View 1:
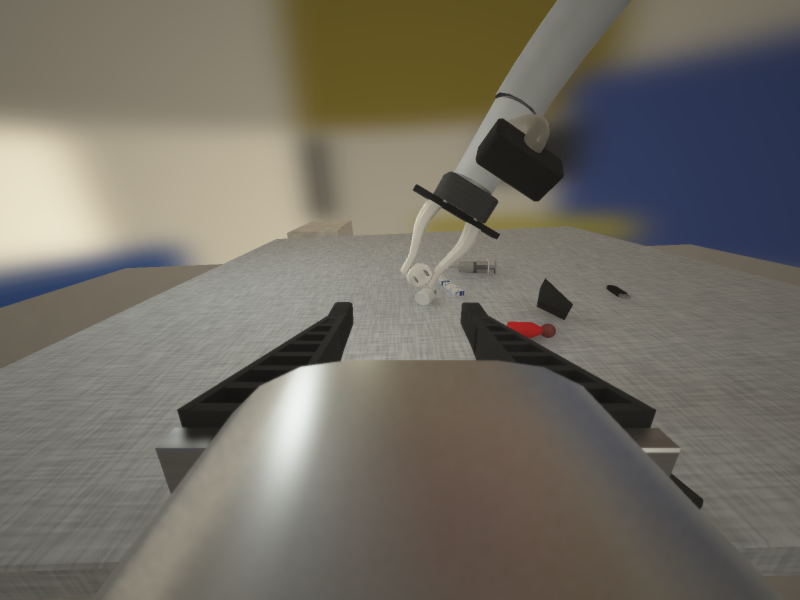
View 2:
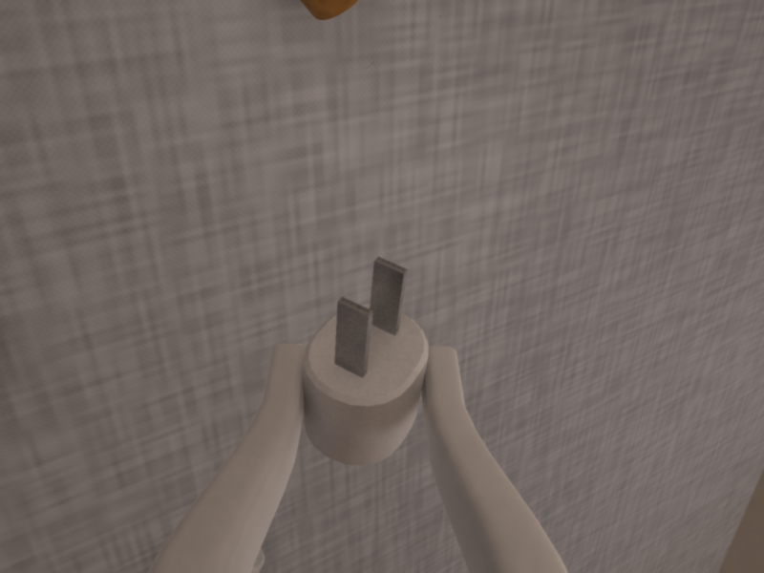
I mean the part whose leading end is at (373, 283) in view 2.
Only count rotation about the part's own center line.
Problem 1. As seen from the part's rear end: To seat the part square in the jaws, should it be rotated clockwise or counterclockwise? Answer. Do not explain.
clockwise

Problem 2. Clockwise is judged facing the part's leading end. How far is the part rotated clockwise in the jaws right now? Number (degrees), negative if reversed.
29.9

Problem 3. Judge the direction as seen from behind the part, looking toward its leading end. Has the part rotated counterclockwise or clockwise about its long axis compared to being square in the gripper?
counterclockwise

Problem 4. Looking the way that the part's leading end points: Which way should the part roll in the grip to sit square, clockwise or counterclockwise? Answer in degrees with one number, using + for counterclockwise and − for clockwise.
-29.9
